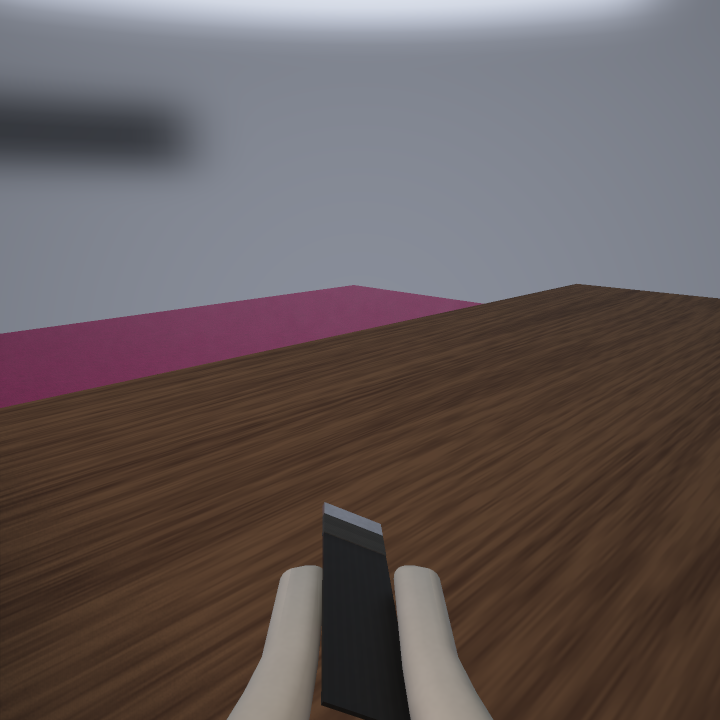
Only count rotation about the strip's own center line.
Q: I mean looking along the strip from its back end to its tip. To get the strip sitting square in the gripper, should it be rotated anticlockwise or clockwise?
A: Anticlockwise

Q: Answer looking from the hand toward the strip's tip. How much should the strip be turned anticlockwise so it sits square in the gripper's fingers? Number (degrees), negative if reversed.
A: 25

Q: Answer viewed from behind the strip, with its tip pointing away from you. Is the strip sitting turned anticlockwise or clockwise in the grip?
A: Clockwise
